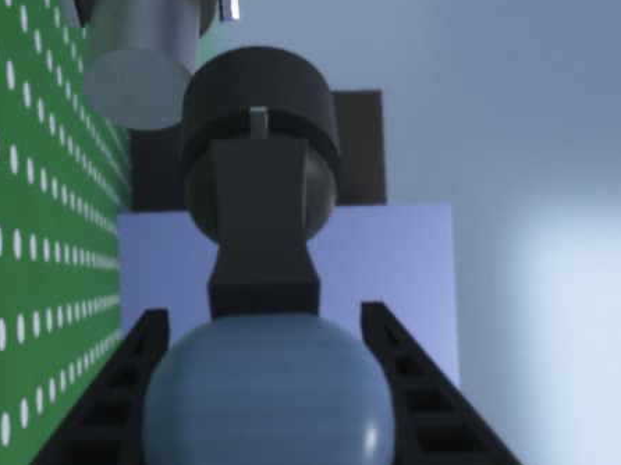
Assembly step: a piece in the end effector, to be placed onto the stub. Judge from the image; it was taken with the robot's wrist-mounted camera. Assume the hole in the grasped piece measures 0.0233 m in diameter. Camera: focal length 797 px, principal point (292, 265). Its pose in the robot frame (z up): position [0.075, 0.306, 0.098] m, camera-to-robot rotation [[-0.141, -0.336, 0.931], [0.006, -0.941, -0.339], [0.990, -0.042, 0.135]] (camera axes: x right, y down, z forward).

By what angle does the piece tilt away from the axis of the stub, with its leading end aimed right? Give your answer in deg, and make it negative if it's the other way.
+1
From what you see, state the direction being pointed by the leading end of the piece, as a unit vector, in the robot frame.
[0.87, 0.49, 0.07]
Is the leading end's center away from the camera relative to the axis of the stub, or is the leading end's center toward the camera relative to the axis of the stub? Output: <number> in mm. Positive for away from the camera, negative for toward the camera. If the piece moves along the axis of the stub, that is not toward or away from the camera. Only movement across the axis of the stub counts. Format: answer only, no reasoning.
-4.1
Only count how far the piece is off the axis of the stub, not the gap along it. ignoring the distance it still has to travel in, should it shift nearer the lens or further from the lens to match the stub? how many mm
further from the lens, 4.1 mm
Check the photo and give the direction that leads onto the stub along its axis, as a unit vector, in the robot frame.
[0.79, 0.61, 0.06]
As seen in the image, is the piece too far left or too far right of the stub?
Too far right
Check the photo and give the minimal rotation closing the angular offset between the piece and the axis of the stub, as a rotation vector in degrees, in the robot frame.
[-1, 0, 8]
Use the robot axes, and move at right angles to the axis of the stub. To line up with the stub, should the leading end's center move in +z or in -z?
-z
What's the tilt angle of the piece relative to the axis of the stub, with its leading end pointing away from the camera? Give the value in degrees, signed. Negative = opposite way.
+8
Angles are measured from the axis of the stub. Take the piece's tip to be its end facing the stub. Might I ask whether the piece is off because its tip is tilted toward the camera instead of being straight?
No
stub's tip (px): (141, 91)
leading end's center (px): (258, 109)
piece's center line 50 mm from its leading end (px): (265, 313)
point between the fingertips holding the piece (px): (265, 315)
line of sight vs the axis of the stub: 46 degrees
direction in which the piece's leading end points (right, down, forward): [-0.05, -0.76, 0.65]
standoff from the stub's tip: 7.3 mm
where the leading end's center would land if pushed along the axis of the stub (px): (257, 82)
